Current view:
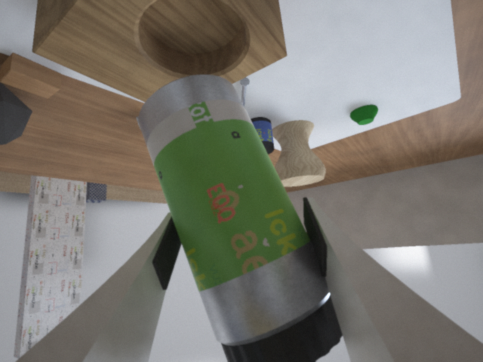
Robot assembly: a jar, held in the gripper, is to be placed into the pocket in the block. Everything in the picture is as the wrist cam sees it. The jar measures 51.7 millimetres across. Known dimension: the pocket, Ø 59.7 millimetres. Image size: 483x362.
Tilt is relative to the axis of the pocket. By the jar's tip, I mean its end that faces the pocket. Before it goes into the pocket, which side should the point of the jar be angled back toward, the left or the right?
It should be angled back toward the right.
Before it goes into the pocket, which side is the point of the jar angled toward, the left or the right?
It's angled toward the left.
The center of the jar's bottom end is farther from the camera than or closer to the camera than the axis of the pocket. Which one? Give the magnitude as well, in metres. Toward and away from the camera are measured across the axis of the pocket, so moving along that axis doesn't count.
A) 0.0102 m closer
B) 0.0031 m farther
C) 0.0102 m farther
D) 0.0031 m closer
D
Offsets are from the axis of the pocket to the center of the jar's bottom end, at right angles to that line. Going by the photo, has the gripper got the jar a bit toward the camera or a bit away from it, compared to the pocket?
A bit toward the camera, 3.1 mm.
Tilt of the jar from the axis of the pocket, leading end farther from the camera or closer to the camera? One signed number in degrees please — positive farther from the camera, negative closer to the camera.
6
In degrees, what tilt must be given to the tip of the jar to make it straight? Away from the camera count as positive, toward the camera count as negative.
-6°
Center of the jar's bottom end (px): (189, 109)
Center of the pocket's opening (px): (194, 45)
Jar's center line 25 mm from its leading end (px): (206, 150)
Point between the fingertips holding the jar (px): (241, 216)
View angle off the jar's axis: 57 deg
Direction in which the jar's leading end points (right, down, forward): [-0.40, -0.88, 0.25]
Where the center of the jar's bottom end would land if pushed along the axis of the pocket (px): (185, 40)
